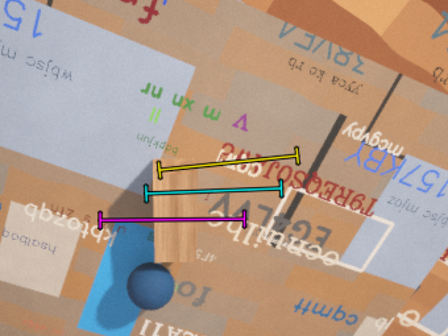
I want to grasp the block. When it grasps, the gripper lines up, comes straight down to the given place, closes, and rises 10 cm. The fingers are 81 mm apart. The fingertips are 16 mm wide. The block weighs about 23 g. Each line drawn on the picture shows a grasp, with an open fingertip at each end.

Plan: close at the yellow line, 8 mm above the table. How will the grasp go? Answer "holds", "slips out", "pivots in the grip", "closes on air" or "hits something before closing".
hits something before closing
